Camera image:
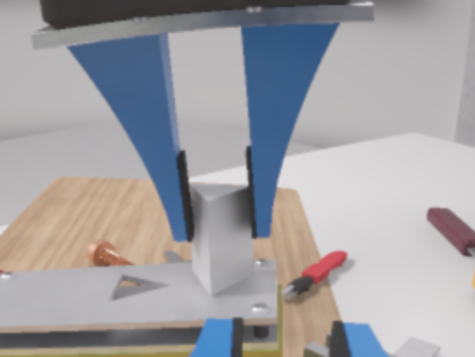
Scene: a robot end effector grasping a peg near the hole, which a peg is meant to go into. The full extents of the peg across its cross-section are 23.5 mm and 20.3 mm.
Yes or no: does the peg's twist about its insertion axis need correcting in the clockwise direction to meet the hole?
Yes
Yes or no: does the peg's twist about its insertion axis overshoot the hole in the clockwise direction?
No
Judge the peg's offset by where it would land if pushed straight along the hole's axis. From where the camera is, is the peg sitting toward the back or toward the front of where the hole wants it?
front
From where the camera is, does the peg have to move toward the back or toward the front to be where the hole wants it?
back
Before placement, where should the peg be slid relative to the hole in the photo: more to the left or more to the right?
It should be slid more to the left.
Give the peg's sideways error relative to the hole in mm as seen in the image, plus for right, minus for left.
+32 mm
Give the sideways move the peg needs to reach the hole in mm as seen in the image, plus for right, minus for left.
-32 mm
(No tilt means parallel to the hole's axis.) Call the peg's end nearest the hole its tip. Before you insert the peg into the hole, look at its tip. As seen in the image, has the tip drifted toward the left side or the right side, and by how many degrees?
The left side, 3 degrees
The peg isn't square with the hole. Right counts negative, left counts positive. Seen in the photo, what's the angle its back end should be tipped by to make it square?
3°
